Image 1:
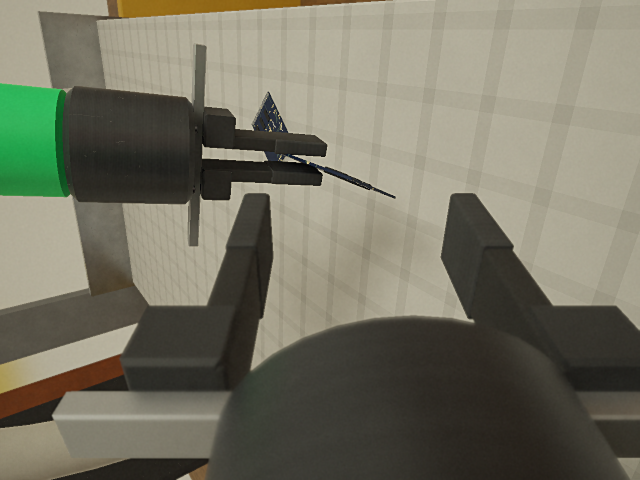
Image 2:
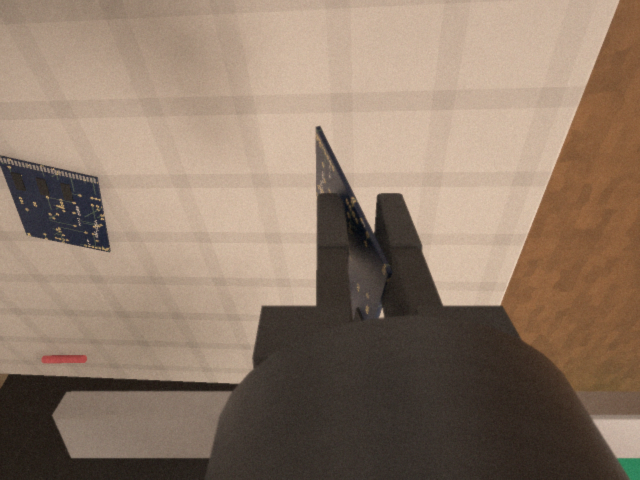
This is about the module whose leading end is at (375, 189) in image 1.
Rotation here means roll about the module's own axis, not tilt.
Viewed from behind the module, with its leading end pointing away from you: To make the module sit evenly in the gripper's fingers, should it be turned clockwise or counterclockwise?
clockwise

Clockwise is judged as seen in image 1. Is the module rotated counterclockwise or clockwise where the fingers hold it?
clockwise
